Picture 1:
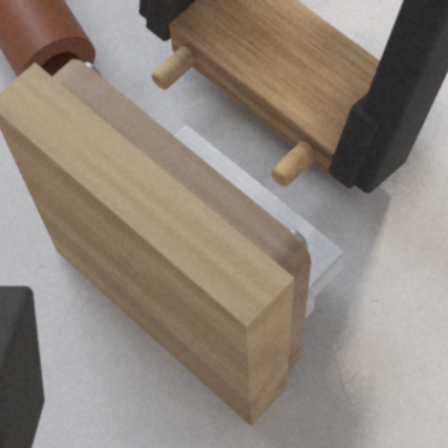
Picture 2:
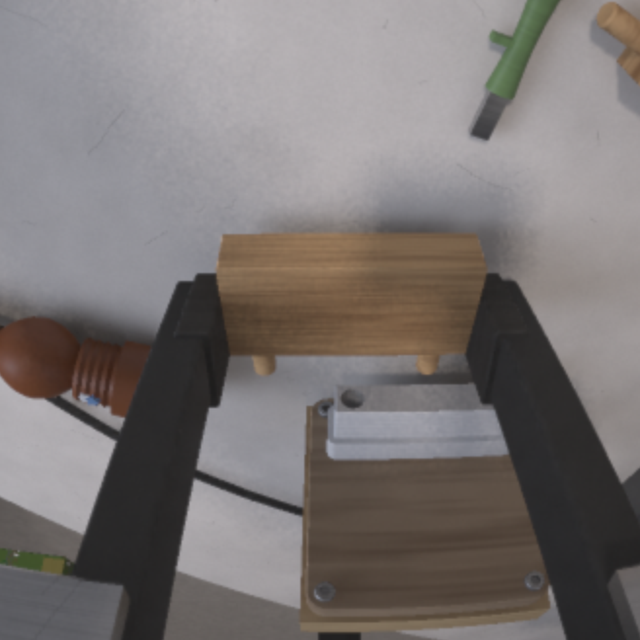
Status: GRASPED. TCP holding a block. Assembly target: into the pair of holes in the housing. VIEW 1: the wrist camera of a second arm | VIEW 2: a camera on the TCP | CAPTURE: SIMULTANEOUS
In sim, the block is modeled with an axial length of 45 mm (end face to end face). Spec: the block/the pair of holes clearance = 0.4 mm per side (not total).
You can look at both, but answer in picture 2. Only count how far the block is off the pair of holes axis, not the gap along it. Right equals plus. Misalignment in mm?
-25.5 mm
